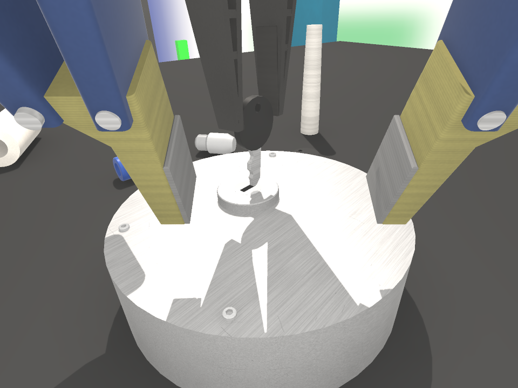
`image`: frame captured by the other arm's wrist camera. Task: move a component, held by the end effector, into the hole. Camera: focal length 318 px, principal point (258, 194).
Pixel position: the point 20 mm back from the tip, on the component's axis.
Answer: (254, 145)
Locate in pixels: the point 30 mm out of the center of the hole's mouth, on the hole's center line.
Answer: (244, 130)
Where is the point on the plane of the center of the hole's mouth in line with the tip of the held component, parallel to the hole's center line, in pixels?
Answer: (253, 190)
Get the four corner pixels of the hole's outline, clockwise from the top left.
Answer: (239, 190), (251, 183), (255, 185), (243, 192)
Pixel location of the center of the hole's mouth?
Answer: (247, 187)
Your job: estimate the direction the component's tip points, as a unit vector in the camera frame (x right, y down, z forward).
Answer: [-0.03, 0.89, 0.46]
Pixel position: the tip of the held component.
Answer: (253, 184)
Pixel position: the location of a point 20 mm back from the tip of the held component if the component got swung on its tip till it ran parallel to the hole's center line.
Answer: (251, 146)
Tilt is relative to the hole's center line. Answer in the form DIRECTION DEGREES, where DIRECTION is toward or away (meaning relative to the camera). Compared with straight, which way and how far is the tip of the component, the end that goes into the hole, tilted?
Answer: toward 4
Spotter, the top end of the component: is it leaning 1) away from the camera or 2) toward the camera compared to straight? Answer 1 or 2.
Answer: 1
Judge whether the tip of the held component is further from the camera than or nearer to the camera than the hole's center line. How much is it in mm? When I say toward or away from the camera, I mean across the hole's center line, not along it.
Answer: 3.1 mm nearer
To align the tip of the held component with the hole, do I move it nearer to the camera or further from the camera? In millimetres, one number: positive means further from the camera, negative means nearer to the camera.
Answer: 3.1
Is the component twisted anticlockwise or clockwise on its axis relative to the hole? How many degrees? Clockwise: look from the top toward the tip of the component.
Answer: Can't tell exactly from this view: probably between 13° clockwise and 17° anticlockwise. I'd look again from closer, or from another side.
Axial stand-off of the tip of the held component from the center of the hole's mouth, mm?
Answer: 3.4 mm
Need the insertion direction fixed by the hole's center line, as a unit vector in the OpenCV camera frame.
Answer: [0.04, 0.86, 0.52]
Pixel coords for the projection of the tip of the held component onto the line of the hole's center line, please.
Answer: (247, 182)
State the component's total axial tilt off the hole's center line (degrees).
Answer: 5
